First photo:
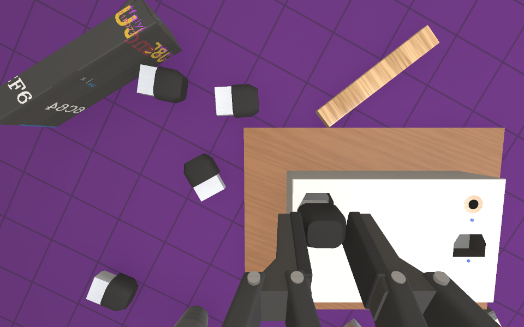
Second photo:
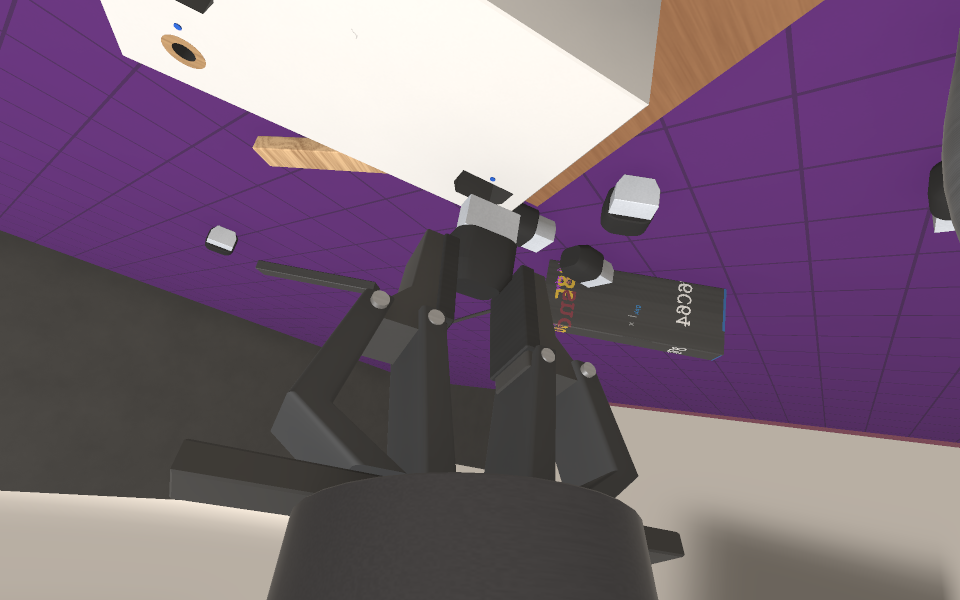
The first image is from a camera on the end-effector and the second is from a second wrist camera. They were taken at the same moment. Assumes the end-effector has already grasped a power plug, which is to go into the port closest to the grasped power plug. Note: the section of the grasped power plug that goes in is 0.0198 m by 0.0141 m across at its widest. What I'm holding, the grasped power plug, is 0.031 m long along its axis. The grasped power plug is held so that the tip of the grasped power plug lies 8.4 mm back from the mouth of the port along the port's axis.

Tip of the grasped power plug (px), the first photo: (313, 211)
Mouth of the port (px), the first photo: (317, 204)
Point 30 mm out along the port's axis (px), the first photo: (330, 220)
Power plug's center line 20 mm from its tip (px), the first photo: (320, 225)
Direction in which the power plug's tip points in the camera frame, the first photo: [0.03, -0.17, 0.99]
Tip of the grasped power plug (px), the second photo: (487, 212)
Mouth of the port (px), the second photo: (480, 190)
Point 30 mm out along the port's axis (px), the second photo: (461, 263)
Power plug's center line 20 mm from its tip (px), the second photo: (478, 261)
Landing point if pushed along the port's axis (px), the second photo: (492, 193)
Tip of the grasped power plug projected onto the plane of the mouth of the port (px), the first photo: (311, 207)
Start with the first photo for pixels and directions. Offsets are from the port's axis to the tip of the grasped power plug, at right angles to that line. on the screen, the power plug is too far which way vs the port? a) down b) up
a
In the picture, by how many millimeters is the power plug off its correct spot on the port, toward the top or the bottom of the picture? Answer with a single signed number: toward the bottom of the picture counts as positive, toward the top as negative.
+2 mm
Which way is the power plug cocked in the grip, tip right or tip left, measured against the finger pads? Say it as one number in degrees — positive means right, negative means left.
2
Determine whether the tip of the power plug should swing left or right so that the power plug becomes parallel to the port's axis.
Left
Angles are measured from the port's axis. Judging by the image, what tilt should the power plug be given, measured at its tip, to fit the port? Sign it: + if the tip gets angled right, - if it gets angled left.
-2°
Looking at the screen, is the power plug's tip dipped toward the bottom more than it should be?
No
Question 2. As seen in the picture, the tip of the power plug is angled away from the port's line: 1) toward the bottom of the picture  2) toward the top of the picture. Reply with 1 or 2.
2
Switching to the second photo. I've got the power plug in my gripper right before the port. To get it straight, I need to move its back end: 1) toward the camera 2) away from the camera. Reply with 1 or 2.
2
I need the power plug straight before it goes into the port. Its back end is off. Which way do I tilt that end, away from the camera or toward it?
Away from the camera.
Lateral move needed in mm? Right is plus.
-4 mm
